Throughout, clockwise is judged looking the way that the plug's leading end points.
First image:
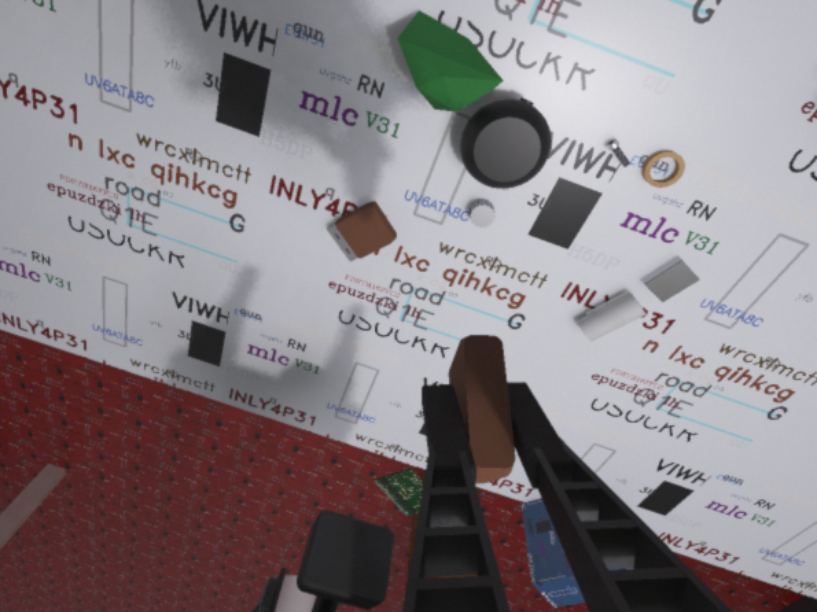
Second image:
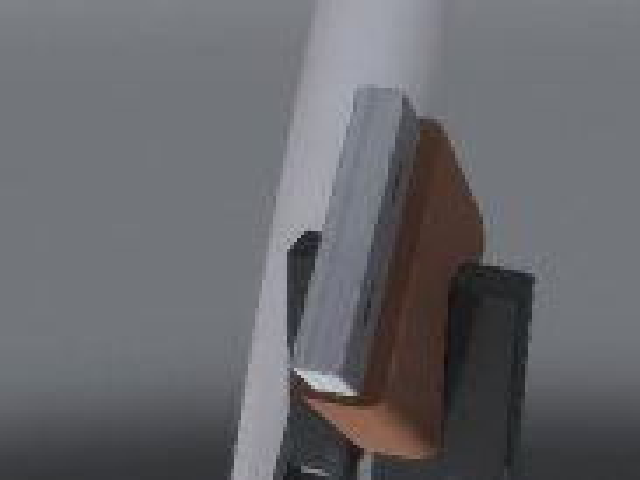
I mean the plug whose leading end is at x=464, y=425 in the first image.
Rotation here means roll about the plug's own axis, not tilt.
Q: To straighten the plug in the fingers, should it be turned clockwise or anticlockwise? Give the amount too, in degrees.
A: Anticlockwise, 3 degrees
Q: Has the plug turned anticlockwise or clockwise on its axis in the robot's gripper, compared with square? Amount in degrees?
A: Clockwise, 3 degrees
